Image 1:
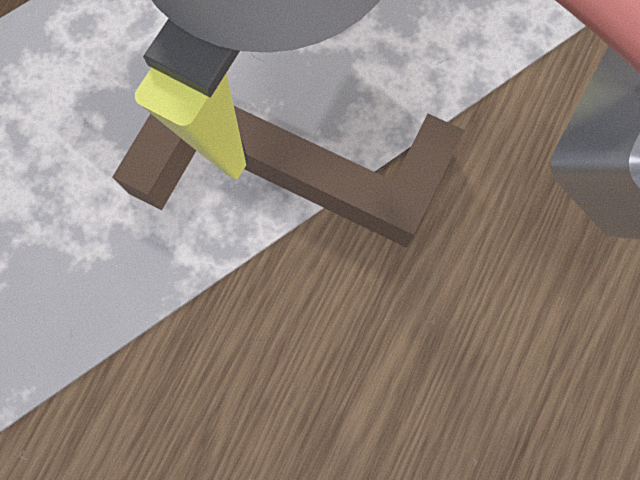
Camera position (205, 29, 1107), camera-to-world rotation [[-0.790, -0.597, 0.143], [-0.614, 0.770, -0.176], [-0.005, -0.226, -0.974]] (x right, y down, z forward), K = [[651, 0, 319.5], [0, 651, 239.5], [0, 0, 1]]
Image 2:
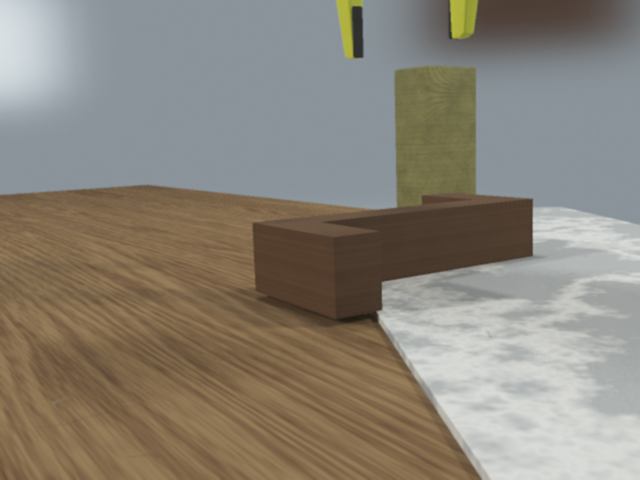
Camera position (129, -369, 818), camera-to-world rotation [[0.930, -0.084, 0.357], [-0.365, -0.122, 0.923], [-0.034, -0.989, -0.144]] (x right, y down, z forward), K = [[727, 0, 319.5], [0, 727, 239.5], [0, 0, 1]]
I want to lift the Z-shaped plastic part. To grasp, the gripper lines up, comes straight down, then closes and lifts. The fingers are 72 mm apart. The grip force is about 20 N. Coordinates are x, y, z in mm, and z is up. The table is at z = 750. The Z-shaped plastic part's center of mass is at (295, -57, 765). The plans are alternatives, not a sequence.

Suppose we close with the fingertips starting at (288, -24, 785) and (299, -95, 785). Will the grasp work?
No.

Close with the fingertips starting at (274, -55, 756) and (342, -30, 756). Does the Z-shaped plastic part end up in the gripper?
No.

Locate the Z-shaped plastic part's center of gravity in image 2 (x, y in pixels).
(406, 241)

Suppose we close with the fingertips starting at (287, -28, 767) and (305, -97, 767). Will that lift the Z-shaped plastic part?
Yes.

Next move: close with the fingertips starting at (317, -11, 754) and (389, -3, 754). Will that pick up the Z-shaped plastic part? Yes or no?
Yes

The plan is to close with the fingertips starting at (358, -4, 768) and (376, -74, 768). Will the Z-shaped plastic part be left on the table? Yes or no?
Yes

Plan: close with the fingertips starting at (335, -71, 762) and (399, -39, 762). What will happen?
It slips out as the fingers close.

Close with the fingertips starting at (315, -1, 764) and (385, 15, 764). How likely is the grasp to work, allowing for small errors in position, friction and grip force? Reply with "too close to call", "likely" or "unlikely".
likely

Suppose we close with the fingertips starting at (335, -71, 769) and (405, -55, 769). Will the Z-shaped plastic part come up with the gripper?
No.
